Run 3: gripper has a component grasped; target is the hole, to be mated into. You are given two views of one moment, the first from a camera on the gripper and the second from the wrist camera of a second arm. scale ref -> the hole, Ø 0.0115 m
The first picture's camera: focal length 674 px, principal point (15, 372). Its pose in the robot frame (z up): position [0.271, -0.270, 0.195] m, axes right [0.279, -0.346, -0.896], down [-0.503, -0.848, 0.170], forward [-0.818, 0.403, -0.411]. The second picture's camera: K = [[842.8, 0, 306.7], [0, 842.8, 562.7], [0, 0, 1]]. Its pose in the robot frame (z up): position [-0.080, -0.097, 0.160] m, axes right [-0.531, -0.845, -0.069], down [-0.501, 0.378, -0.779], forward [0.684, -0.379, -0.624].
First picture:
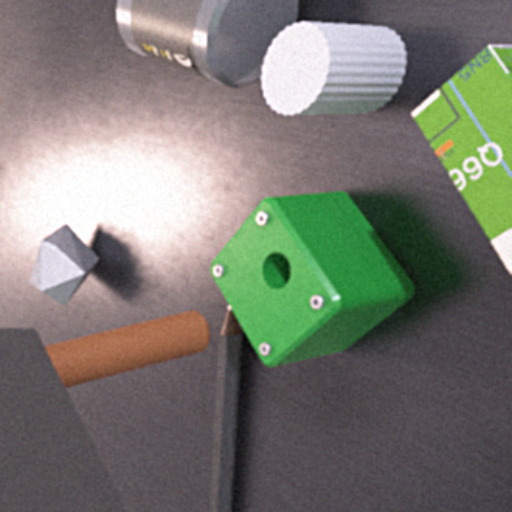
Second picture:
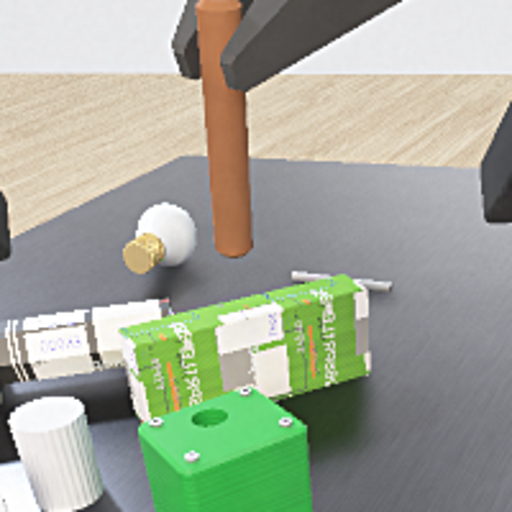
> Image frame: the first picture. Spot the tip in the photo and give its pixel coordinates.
(201, 329)
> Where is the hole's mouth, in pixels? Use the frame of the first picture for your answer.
(276, 270)
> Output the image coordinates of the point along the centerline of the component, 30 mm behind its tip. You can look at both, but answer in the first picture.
(97, 356)
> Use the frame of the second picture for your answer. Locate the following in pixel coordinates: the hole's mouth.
(209, 417)
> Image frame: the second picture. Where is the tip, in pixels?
(234, 252)
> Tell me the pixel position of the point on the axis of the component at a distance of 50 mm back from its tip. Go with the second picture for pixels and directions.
(222, 60)
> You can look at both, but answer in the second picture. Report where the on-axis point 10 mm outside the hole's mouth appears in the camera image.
(204, 388)
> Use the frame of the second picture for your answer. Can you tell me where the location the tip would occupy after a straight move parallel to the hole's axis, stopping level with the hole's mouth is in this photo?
(251, 391)
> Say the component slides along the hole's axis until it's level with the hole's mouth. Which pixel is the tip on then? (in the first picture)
(324, 307)
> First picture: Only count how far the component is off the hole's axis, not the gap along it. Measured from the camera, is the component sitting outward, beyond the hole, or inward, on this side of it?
Inward
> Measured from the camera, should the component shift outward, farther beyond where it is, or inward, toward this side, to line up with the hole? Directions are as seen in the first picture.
Outward
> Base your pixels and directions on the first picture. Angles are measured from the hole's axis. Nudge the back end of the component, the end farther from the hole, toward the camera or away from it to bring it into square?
Toward the camera
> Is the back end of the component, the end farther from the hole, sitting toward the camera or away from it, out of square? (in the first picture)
Away from it
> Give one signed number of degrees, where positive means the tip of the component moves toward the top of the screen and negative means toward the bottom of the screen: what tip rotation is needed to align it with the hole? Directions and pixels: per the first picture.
-4
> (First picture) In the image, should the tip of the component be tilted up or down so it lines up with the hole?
down
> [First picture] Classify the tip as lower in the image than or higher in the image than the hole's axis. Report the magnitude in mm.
Lower, 13.0 mm
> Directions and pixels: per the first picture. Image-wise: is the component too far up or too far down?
Too far down
